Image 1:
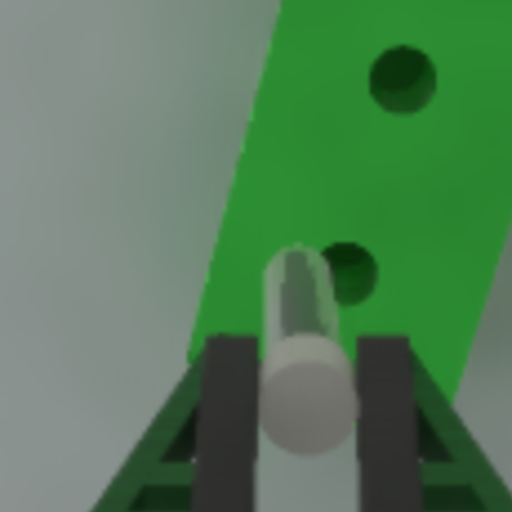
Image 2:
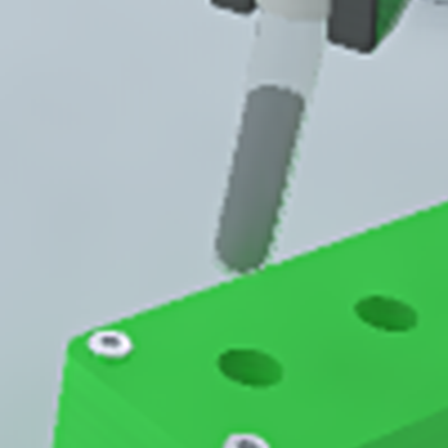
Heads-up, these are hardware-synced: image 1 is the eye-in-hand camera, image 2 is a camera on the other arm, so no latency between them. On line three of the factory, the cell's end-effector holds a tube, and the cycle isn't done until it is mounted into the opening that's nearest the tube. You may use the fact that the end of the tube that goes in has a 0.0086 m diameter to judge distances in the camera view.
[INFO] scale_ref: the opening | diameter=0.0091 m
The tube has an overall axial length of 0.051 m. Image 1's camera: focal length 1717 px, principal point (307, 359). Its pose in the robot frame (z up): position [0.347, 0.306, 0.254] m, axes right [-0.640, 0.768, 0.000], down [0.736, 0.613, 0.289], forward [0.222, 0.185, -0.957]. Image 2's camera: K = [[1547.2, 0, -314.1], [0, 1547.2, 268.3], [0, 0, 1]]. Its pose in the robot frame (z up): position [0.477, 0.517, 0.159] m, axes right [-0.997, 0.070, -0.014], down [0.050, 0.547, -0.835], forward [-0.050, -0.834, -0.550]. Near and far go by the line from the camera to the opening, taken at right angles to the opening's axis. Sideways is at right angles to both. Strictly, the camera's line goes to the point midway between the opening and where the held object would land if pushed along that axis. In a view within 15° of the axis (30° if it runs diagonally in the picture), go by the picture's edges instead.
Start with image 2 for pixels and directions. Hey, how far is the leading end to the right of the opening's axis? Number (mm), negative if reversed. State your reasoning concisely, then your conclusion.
Leading end at (236, 272), opening at (250, 367)
Gap along the axis ≈ 11.6 mm
Pushed straight in, it lands at (222, 338)
Its miss has a component of 34.3 px left
Scale that way ≈ 7.37 px/mm
Offset = 34.3 / 7.37 = 4.7 mm
Answer: -4.7
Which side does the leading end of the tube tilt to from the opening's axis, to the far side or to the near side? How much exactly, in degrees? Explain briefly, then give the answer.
Leading end at (236, 272)
30 mm back along its center line: (278, 86)
If it were straight, that would be at (277, 81)
The difference has a component of 4.6 px to the near side
At about 3.29 px/mm, that's 4.6 / 3.29 = 1.4 mm
Its rear end leans asin(1.4 / 30) = 3° that way, so its leading end points to the far side
Answer: 3° to the far side
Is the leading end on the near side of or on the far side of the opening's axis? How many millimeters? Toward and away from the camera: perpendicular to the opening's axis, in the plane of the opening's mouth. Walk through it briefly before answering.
Image 2: leading end at (236, 272), opening at (250, 367)
Image 1: leading end at (297, 270), opening at (345, 274)
Let g be the gap along the axis, d the offset away from image 2's camera, and s the offset to the right in image 2
s ≈ -4.6 mm
In image 2 it looks 12.7 mm out along the axis: 0.82 g + 0.57 d + 0.01 s = 12.7
In image 1 it looks -1.1 mm out along the axis: 0.24 g - 0.92 d - 0.29 s = -1.1
Solving: g = 11.6 mm, d = 5.7 mm
Answer: 5.7 mm to the far side
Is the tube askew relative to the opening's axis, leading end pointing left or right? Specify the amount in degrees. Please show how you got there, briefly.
Leading end at (236, 272)
30 mm back along its center line: (278, 86)
If it were straight, that would be at (277, 81)
The difference has a component of 2.4 px right
At about 8.11 px/mm, that's 2.4 / 8.11 = 0.3 mm
Its rear end leans asin(0.3 / 30) = 1° that way, so its leading end points left
Answer: 1° left
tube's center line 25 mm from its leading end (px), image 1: (302, 330)
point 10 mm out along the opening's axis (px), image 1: (346, 293)
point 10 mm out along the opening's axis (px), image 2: (264, 309)
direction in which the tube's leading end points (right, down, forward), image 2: [0.02, 0.81, 0.59]
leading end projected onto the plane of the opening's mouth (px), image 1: (297, 249)
